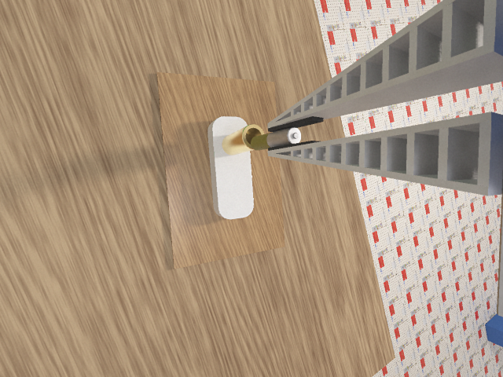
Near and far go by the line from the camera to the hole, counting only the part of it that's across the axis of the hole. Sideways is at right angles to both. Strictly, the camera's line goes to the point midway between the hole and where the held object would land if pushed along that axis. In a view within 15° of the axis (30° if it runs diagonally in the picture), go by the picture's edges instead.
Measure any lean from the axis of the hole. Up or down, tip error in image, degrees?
Up 3°

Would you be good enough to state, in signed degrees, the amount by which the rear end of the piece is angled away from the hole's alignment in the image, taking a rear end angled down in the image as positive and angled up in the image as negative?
+3°

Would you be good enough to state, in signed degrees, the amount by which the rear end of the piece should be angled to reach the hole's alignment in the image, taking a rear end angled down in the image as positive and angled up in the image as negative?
-3°

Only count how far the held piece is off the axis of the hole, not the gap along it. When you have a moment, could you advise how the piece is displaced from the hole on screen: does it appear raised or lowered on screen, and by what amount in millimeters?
Lowered, 5.3 mm

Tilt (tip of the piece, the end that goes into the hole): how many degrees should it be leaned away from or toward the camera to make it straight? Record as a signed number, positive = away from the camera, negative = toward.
5°

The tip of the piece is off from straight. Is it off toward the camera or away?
toward
